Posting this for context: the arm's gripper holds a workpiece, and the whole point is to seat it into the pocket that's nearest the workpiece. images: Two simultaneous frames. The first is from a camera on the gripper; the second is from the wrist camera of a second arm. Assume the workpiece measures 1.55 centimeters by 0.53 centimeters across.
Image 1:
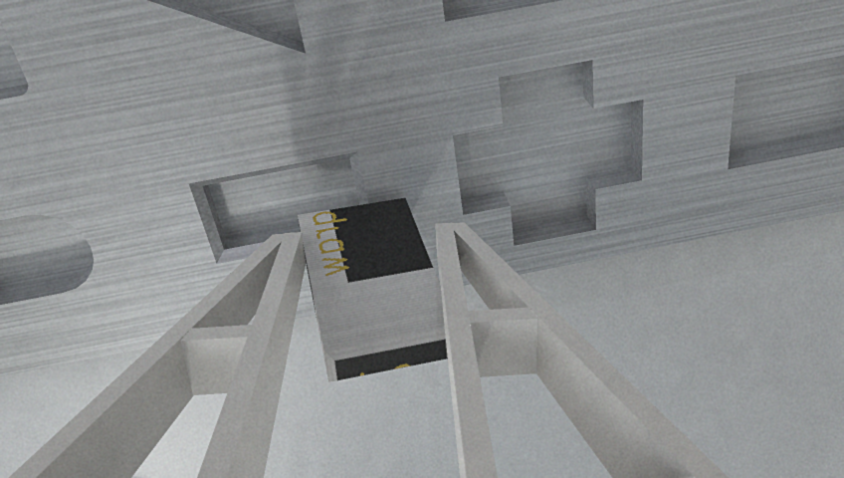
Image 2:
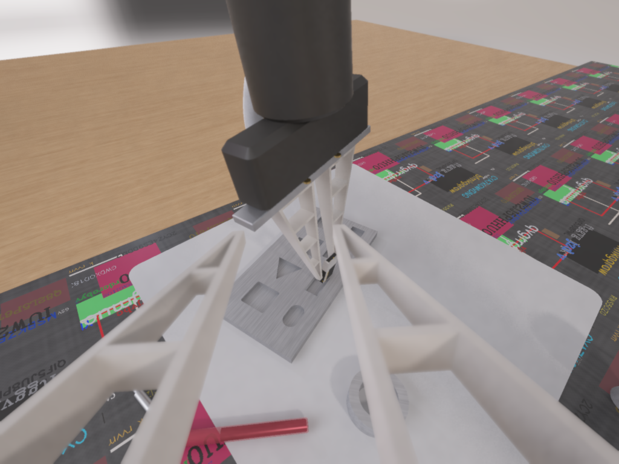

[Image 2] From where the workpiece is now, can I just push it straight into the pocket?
Not yet. Swing the workpiece's back end 9 degrees left, pivoting on its tip. Roll it 6 degrees counterclockwise, as seen from its back end. Shift the workpiece 6.6 mm left and 7.0 mm to the near side. Then push it straight in.
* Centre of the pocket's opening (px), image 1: (285, 209)
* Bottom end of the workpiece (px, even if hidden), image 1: (352, 217)
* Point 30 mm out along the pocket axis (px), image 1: (280, 342)
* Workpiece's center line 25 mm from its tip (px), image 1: (387, 338)
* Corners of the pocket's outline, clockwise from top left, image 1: (201, 190), (350, 162), (364, 227), (223, 254)
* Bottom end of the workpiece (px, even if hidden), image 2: (325, 277)
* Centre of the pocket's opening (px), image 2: (317, 283)
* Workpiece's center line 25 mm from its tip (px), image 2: (330, 260)
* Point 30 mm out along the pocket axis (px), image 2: (318, 262)
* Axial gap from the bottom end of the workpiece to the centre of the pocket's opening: 1.0 mm
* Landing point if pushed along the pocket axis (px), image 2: (324, 278)
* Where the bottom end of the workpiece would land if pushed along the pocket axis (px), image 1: (352, 213)
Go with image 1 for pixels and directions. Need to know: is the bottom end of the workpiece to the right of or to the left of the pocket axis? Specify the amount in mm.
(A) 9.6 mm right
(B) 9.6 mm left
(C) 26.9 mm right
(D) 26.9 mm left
A
